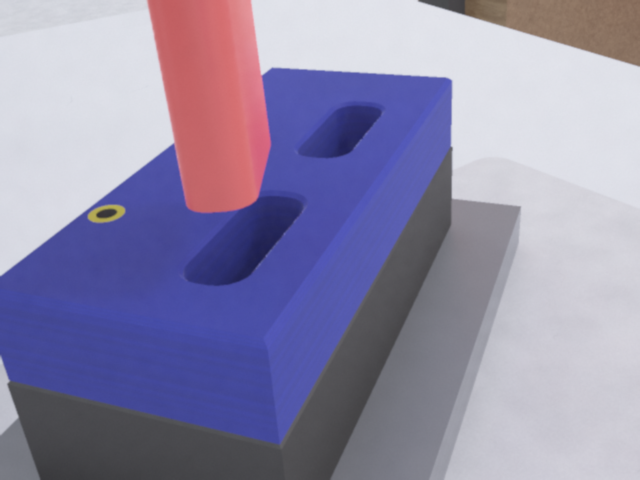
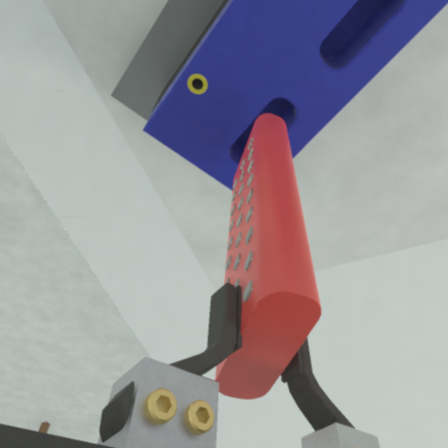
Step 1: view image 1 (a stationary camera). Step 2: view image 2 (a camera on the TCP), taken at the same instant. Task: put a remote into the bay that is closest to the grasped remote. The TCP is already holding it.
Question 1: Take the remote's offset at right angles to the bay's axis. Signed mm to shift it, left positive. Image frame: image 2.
-2 mm
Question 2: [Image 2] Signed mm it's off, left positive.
2 mm
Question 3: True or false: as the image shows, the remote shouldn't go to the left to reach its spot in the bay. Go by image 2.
True
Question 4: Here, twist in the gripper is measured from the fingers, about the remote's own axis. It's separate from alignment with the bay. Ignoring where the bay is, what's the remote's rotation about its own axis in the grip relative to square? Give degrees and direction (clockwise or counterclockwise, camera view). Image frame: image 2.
19° counterclockwise
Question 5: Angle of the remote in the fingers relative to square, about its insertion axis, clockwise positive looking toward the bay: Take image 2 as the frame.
-19°
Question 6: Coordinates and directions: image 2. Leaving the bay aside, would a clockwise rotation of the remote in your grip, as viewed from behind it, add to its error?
No
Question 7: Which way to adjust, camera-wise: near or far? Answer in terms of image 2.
Near.
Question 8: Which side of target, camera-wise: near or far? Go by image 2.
Far.
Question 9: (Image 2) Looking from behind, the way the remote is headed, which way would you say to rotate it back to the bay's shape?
Clockwise.
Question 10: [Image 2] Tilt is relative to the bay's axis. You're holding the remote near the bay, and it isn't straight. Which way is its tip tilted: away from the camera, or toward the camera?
away
